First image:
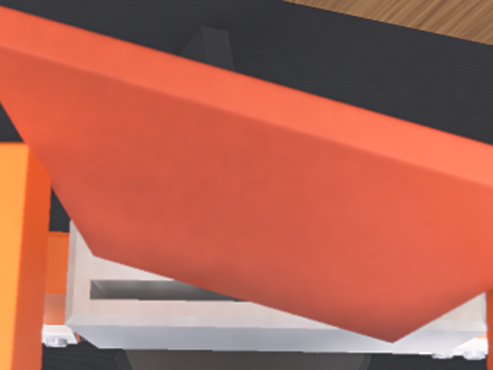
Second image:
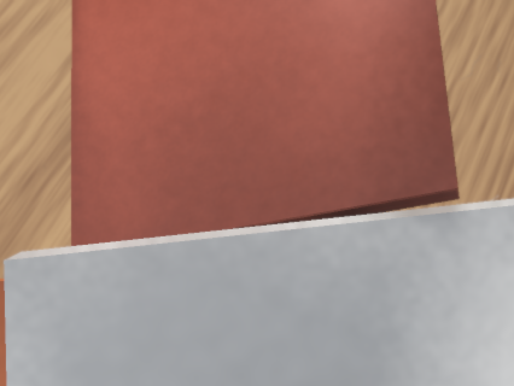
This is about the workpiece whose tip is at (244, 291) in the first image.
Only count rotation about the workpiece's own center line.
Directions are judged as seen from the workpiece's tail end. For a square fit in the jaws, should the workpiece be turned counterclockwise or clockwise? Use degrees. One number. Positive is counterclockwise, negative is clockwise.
15
